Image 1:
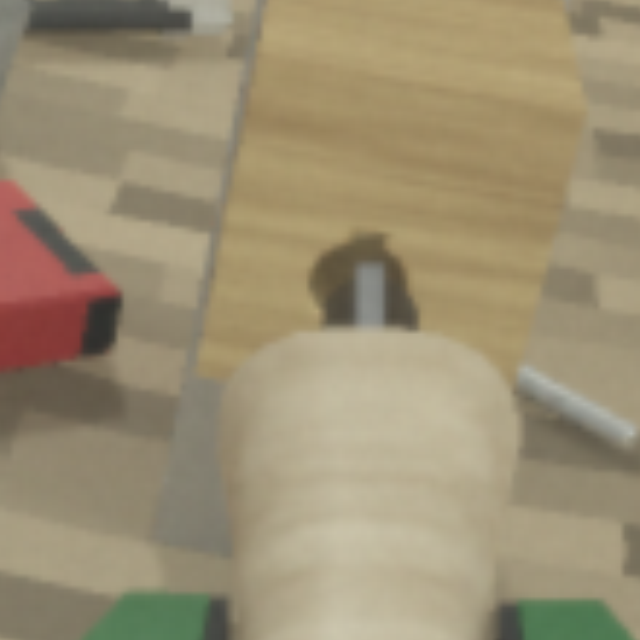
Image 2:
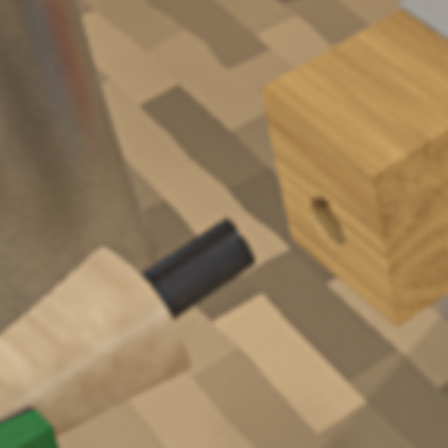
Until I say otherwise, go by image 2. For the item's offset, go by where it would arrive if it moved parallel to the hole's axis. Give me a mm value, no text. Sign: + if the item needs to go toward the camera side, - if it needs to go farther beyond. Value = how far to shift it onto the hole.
-3.8
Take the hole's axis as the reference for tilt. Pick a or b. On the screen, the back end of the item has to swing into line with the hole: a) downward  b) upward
b
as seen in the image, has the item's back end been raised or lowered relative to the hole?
it's been lowered.
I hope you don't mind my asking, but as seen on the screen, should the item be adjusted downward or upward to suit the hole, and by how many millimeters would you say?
Downward, 3.5 mm
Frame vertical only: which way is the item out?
Toward the top
